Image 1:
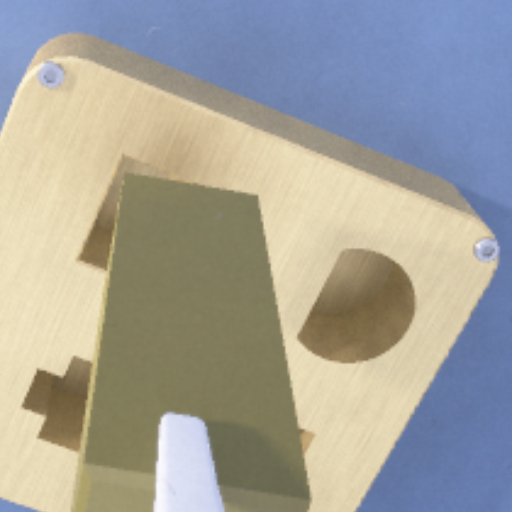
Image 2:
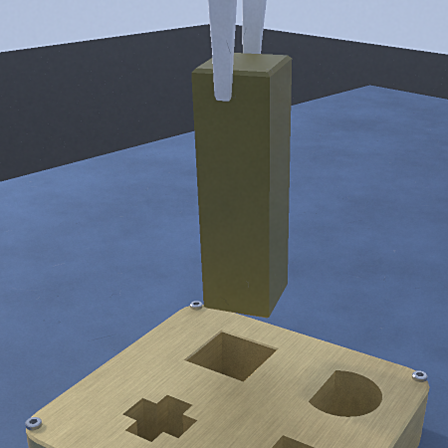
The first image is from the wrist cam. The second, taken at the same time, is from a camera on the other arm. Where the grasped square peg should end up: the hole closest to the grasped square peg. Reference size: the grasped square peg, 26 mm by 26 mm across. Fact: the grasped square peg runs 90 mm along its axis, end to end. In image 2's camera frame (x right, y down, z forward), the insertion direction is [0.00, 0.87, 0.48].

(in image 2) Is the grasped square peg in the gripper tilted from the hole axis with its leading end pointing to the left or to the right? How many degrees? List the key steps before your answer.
Leading end at (246, 297)
50 mm back along its center line: (244, 177)
If it were straight, that would be at (249, 175)
The difference has a component of 4.4 px to the left
At about 2.8 px/mm, that's 4.4 / 2.8 = 1.6 mm
Its back end leans asin(1.6 / 50) = 2° that way, so its leading end points to the right
So: 2° right
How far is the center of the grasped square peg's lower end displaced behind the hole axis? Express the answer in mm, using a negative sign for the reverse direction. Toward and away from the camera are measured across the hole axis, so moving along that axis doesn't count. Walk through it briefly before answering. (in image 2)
Image 2: leading end at (246, 297), hole at (232, 354)
Image 1: leading end at (178, 241), hole at (155, 231)
Let g be the gap along the axis, d the offset away from image 2's camera, and s the offset to the right in image 2
s ≈ 5.5 mm
In image 2 it looks 22.1 mm out along the axis: 0.84 g + 0.55 d - 0.01 s = 22.1
In image 1 it looks 1.9 mm out along the axis: 0.38 g - 0.92 d - 0.13 s = 1.9
Solving: g = 22.2 mm, d = 6.3 mm
So: 6.3
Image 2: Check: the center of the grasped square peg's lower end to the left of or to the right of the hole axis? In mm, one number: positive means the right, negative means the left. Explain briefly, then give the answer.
Leading end at (246, 297), hole at (232, 354)
Gap along the axis ≈ 22.3 mm
Pushed straight in, it lands at (245, 345)
Its miss has a component of 13.5 px to the right
Scale that way ≈ 2.48 px/mm
Offset = 13.5 / 2.48 = 5.4 mm
So: 5.4
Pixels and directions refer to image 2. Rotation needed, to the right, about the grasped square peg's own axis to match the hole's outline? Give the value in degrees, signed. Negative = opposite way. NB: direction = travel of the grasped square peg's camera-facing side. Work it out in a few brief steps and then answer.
Across its leading end, its midline runs from (218, 293) to (275, 302)
Matched to the hole, that would run from (221, 290) to (273, 305)
So it's rolled about 13° to the right
So: -13
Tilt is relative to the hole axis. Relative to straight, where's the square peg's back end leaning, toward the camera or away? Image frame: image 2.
It's leaning toward the camera.
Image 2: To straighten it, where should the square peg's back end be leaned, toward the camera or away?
It should be leaned away from the camera.
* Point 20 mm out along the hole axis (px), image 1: (156, 269)
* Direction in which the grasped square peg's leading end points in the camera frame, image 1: [0.04, -0.38, 0.92]
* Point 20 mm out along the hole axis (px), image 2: (232, 310)
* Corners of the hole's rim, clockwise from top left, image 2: (185, 359), (221, 330), (277, 348), (243, 380)
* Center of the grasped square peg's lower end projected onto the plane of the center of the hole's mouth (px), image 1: (176, 201)
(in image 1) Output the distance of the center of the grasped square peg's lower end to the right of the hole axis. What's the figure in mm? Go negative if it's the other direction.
4.7
